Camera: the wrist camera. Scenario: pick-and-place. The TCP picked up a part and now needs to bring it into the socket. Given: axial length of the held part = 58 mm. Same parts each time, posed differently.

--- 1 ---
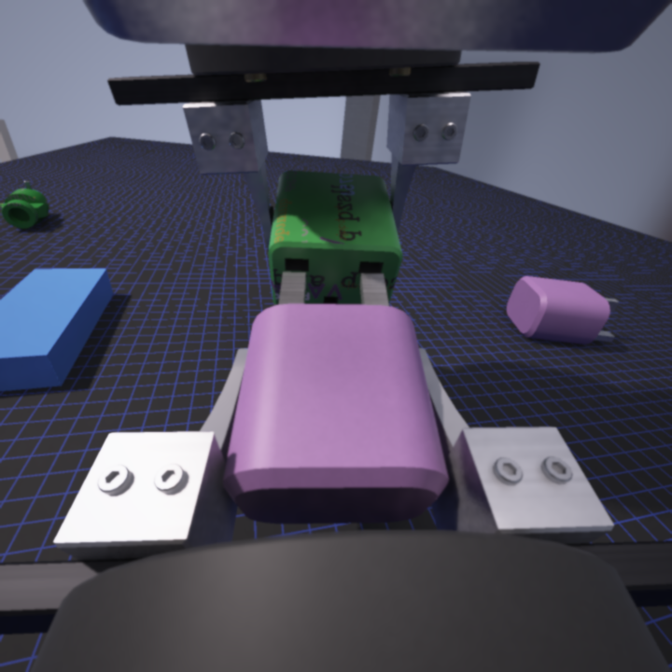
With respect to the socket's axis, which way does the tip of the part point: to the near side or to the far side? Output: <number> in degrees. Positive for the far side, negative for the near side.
2
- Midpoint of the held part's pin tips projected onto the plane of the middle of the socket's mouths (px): (331, 288)

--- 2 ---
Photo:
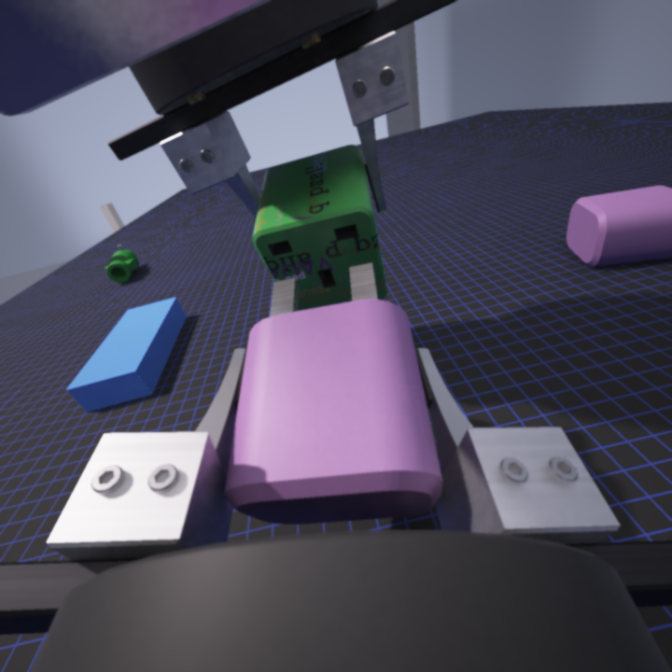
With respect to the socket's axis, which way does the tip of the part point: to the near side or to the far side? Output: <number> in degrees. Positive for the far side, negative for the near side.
0
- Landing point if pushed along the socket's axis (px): (330, 259)

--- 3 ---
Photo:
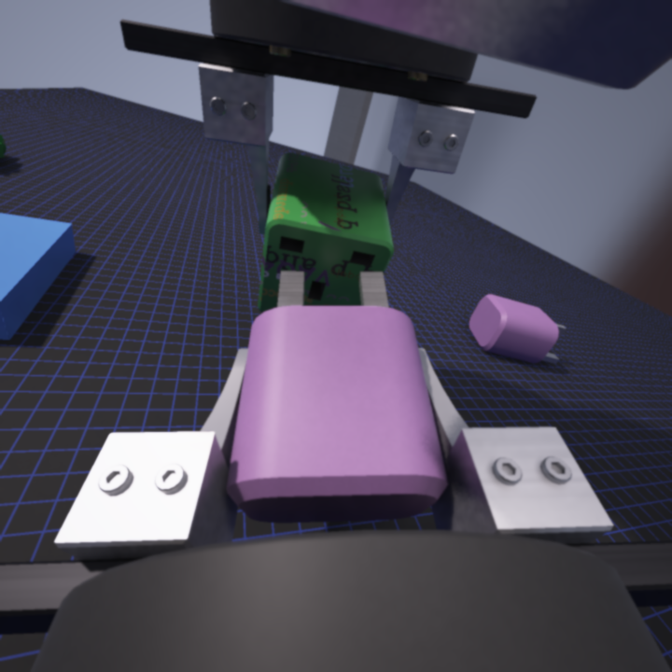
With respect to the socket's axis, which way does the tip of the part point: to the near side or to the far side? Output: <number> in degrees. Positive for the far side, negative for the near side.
0
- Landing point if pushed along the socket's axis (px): (331, 274)

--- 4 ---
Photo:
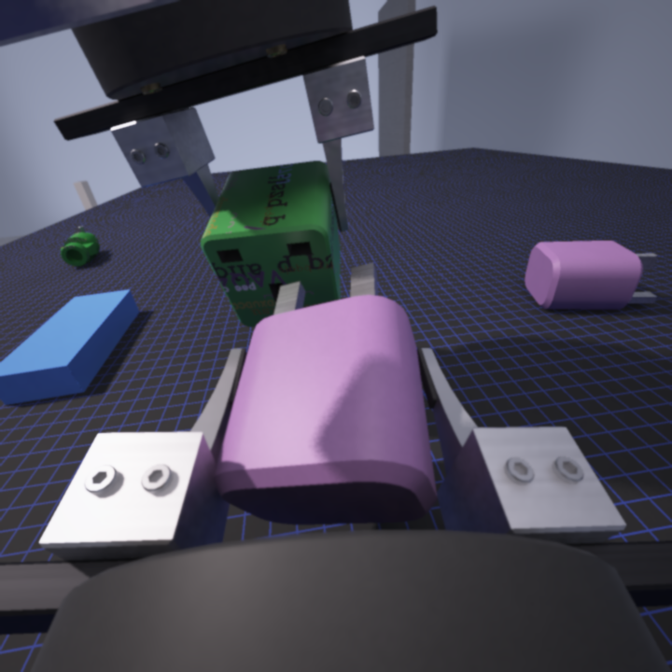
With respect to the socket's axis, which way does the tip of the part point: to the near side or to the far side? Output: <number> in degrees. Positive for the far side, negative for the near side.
2
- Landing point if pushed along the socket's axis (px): (338, 277)

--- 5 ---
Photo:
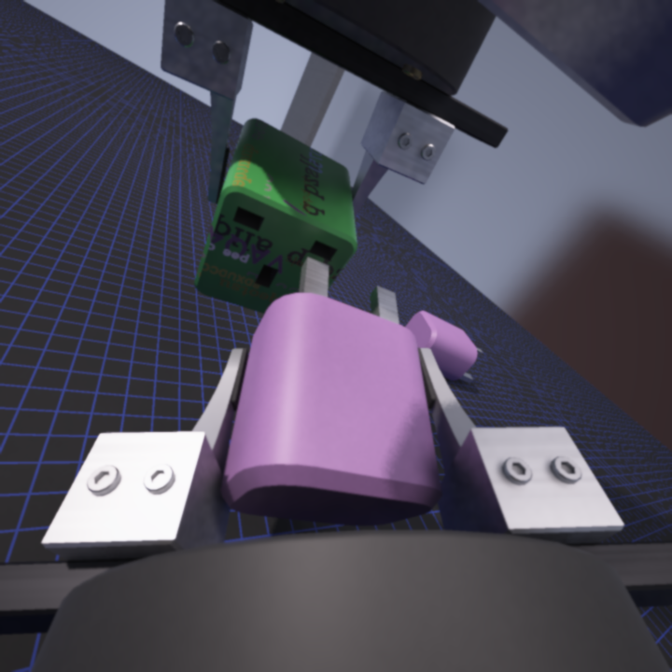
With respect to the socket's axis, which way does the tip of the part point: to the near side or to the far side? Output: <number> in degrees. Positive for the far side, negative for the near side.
1
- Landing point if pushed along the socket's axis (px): (334, 283)

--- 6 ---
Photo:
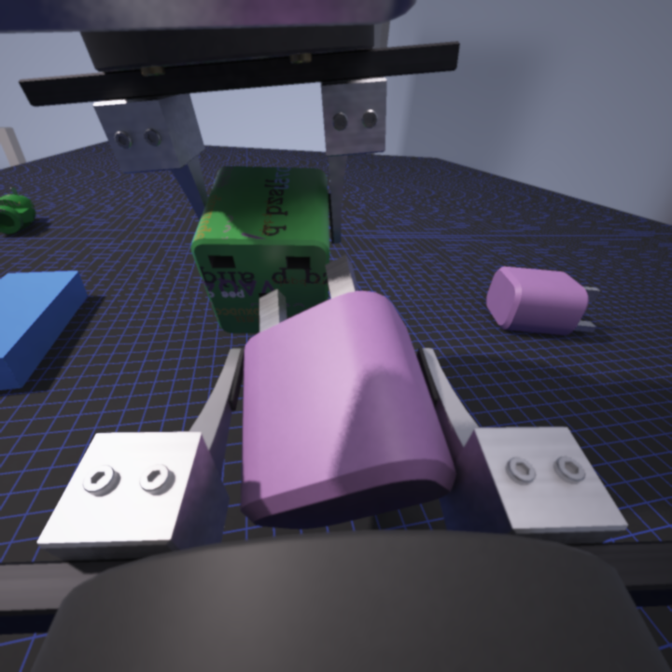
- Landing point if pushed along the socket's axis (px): (320, 285)

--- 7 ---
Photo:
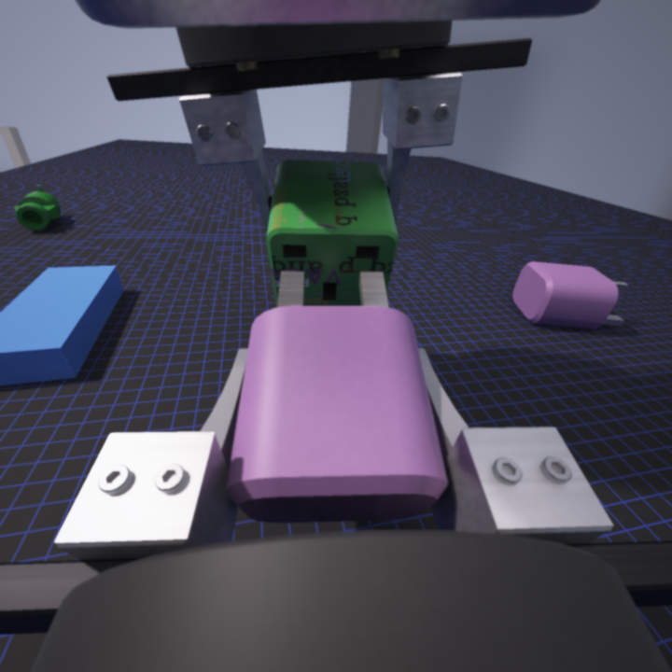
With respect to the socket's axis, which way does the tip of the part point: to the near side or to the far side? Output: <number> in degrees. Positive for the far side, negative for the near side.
0
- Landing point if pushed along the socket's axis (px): (330, 275)

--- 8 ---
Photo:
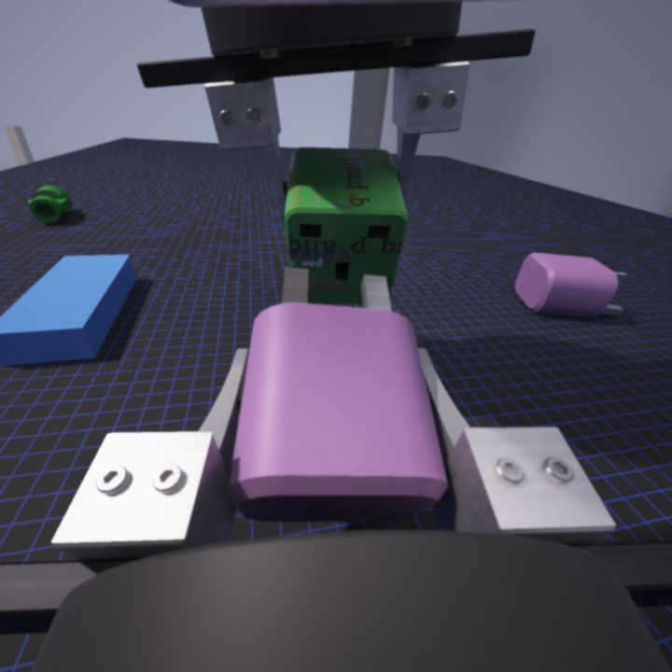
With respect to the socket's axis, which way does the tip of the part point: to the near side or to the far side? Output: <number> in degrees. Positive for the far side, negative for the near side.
0
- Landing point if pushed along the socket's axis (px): (329, 255)
